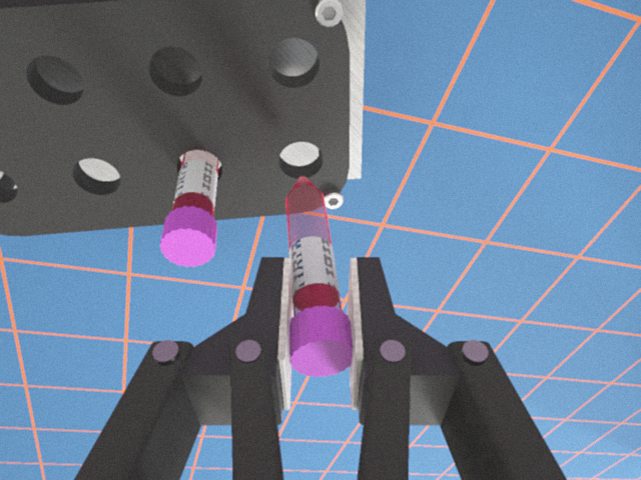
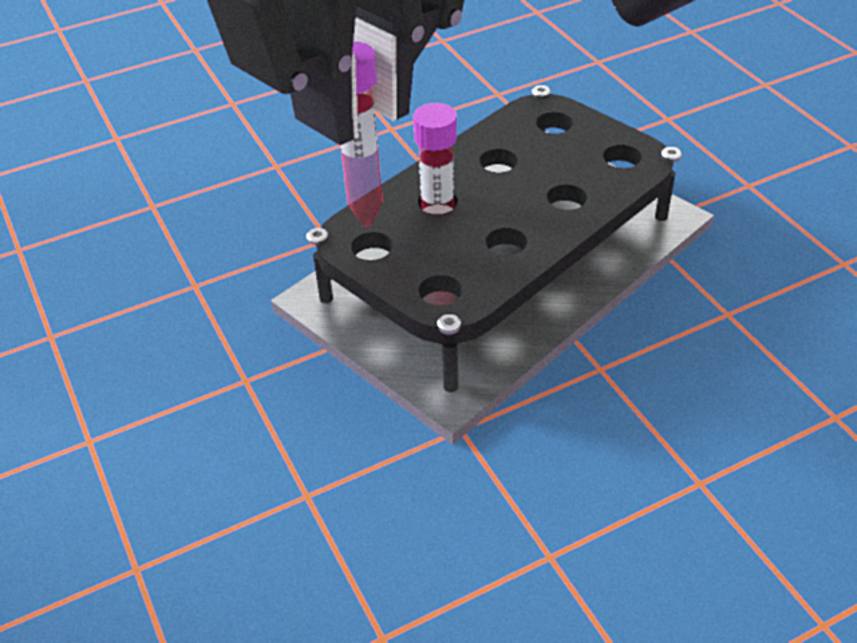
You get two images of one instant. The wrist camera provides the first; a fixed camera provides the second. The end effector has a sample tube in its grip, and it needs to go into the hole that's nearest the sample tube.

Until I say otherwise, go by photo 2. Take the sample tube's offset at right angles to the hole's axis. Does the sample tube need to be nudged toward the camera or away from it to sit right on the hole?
Toward it
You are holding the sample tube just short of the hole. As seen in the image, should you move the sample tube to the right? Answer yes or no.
Yes
